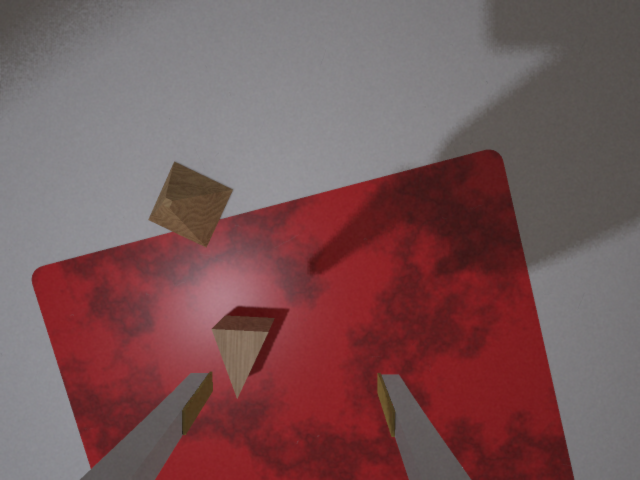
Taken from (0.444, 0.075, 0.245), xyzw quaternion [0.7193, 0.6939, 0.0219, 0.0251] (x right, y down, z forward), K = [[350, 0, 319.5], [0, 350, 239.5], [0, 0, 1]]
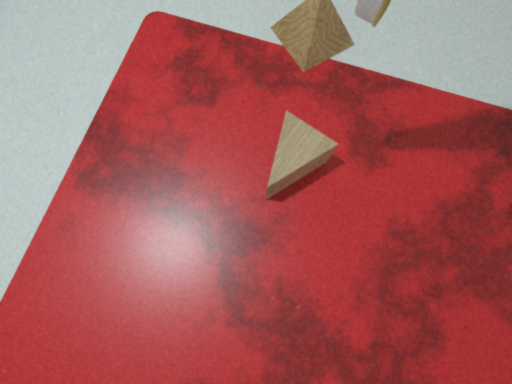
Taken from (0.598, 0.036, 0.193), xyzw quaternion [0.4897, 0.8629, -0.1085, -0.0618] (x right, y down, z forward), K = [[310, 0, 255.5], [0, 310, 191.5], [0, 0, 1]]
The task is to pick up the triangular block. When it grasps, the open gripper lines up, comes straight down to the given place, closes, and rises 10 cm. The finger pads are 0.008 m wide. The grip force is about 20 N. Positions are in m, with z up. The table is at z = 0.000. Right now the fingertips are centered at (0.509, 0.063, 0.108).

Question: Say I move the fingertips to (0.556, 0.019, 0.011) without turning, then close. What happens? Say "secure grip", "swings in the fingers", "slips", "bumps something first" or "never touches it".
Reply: secure grip
